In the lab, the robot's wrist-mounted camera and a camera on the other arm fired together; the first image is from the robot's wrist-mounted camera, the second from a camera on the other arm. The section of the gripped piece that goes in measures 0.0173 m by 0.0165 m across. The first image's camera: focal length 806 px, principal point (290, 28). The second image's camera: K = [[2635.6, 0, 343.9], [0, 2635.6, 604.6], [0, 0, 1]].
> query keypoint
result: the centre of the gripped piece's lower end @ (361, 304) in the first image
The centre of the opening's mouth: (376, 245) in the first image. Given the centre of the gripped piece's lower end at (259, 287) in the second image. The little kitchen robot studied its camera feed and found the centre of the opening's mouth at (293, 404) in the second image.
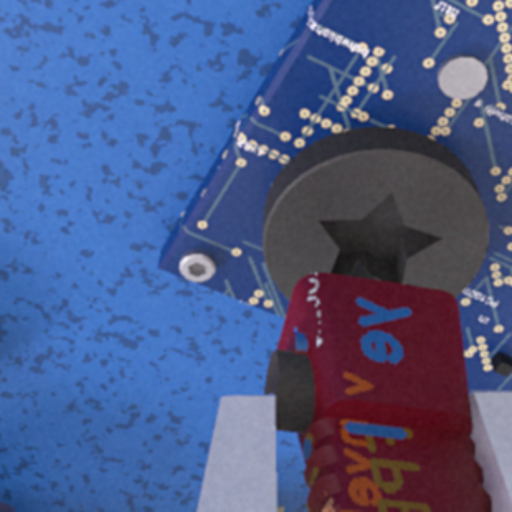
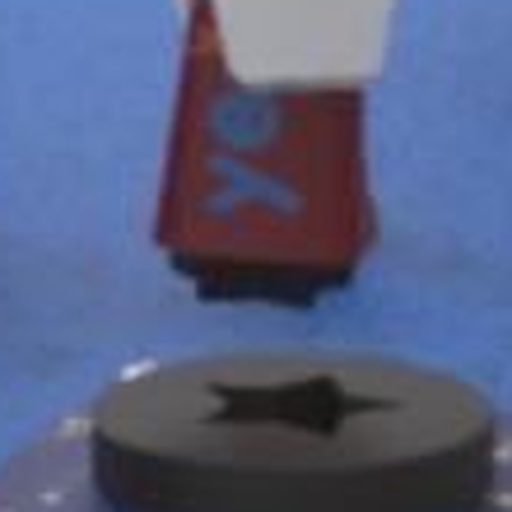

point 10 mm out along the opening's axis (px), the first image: (383, 289)
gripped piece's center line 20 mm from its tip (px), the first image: (381, 409)
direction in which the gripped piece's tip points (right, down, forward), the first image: [-0.05, -0.38, 0.92]
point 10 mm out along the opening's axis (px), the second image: (294, 298)
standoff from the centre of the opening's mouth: 0.0103 m
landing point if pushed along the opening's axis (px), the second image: (259, 395)
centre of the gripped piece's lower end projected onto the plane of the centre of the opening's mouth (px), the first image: (355, 258)
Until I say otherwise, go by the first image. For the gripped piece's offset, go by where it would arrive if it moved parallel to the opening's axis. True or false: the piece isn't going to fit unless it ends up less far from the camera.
True
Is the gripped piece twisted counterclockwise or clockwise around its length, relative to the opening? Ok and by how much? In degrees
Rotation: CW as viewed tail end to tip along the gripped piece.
16° counterclockwise
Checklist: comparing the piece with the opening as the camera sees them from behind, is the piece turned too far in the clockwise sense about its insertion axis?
No
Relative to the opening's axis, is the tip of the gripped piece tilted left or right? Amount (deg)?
3° left
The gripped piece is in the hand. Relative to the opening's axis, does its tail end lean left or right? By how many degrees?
3° right
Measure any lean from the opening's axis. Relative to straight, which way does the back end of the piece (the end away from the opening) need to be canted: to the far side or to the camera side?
Far side
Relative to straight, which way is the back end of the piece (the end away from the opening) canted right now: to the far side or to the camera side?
Camera side
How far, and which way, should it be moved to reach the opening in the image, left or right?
3.8 mm right
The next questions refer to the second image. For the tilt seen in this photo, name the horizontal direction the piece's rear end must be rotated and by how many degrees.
Left, 4°
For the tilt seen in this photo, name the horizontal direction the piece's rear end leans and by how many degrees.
Right, 4°
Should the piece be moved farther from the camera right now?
No
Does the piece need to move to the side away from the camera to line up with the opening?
No
